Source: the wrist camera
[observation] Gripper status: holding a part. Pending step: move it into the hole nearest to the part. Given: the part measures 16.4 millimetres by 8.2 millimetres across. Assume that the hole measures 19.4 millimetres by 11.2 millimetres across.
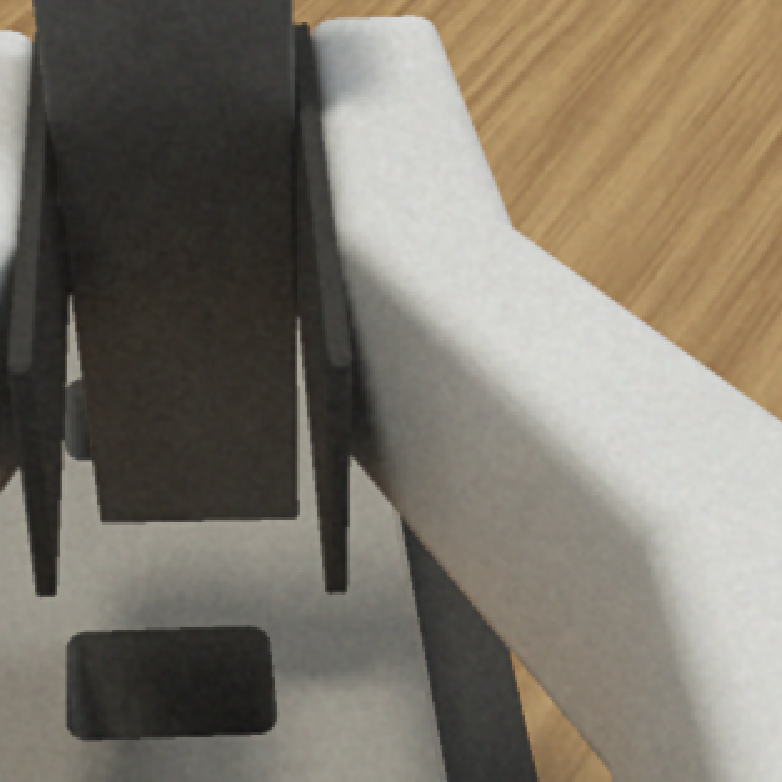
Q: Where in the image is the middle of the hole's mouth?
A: [169, 681]
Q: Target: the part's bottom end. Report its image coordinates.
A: [197, 481]
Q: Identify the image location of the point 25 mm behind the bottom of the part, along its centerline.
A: [184, 288]
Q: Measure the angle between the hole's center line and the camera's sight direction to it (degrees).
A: 32
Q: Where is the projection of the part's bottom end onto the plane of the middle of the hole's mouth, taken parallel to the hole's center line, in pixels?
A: [206, 675]
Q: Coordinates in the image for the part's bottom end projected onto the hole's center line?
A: [157, 487]
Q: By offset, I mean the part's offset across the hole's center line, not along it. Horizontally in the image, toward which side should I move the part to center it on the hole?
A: The left.
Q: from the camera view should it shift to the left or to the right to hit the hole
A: to the left
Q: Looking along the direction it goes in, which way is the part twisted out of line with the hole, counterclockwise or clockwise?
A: It's twisted 2° clockwise out of line.
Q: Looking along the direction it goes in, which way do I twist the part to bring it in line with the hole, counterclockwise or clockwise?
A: Twist it 2° counterclockwise.
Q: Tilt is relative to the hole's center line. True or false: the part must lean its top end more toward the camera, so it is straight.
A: False
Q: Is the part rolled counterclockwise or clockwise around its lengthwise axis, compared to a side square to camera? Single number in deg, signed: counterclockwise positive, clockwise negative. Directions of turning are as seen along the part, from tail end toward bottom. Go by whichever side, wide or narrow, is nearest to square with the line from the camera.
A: -2
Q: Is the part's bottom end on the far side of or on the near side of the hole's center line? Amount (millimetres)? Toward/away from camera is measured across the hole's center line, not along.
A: 0 mm
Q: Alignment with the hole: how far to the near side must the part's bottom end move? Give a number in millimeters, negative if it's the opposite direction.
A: 0
